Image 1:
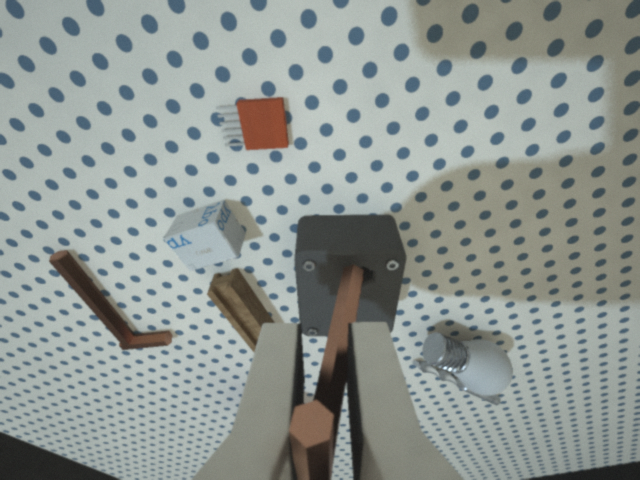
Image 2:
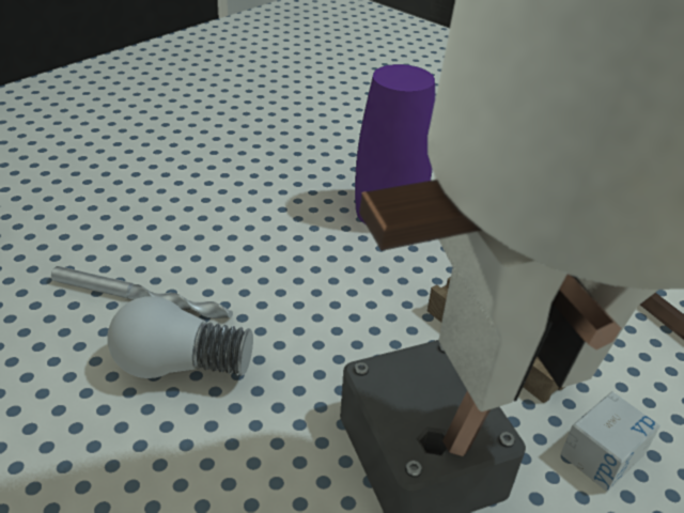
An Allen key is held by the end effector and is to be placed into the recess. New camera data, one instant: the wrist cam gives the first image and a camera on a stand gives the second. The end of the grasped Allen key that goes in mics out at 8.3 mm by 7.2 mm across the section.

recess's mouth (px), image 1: (362, 276)
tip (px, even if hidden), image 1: (353, 272)
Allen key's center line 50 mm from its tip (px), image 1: (327, 405)
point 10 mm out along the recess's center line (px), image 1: (365, 296)
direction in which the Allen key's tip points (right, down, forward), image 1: [0.21, -0.59, 0.78]
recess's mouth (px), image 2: (435, 441)
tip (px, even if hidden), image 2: (455, 445)
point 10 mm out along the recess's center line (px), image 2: (439, 419)
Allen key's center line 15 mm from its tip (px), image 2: (473, 410)
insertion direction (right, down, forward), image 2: [-0.05, 0.78, 0.62]
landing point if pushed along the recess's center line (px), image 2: (454, 450)
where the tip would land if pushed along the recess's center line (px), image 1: (352, 267)

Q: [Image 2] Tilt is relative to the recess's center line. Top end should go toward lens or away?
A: toward

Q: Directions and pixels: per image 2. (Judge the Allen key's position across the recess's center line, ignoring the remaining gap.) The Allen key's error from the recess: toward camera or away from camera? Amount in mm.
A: Toward camera, 1.3 mm.

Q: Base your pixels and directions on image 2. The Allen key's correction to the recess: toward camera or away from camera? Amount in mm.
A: Away from camera, 1.3 mm.
